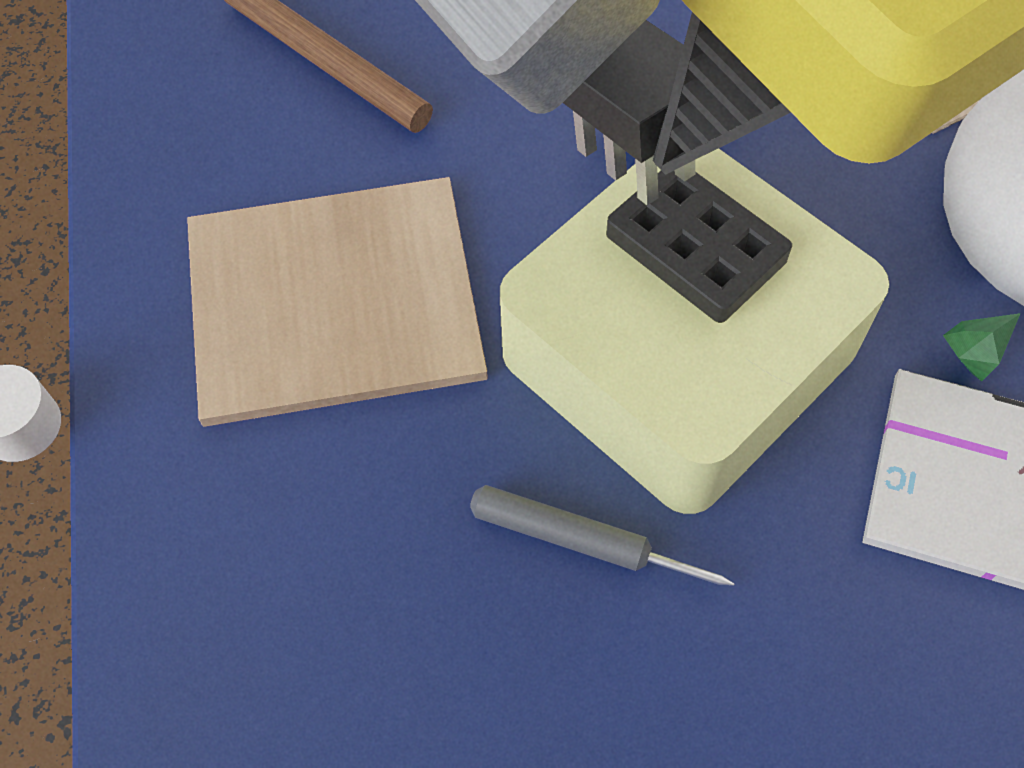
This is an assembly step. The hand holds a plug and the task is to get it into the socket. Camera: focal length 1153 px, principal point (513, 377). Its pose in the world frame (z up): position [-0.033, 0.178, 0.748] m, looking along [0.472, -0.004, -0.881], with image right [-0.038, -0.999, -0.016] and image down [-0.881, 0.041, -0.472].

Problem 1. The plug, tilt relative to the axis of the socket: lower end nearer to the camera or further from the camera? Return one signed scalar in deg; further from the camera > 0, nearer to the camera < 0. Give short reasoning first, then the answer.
If it were straight, the plug would be seen about 39° from end-on
It's seen about 47° from end-on
Its top leans 47 - 39 = 8° further from the camera, so its lower end points nearer to the camera
Answer: -8
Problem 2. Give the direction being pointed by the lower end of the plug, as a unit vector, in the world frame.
[-0.15, -0.11, -0.98]
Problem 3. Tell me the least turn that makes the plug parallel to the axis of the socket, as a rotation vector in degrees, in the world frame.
[6, -9, 0]
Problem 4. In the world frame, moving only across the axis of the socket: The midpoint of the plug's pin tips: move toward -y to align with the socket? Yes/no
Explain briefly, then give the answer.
Move to the right ≈ 18.8 mm, along [-0.23, -0.97, 0.00]
Move further from the camera ≈ -11.3 mm, along [0.97, -0.23, 0.00]
y: 18.8 × -0.97 + -11.3 × -0.23 = -15.6 mm
Answer: yes
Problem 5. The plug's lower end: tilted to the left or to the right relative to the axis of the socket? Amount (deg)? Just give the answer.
right, 8°
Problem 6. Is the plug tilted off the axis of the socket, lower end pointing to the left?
no
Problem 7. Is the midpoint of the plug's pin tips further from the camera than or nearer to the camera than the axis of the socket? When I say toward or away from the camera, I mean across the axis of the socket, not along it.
further
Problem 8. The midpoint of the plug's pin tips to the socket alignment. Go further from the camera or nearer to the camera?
nearer
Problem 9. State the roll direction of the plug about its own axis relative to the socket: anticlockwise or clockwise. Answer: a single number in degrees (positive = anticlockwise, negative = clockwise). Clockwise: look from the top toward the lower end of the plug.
-8
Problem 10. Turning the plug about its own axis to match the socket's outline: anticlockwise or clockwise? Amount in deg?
anticlockwise, 8°
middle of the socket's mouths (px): (699, 230)
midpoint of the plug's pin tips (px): (635, 161)
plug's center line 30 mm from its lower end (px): (629, 65)
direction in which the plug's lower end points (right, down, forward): [0.13, 0.60, 0.79]
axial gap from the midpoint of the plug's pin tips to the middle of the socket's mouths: 9.2 mm
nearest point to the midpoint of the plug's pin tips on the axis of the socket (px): (704, 208)
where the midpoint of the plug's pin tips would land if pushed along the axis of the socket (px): (632, 184)
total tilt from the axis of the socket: 11°
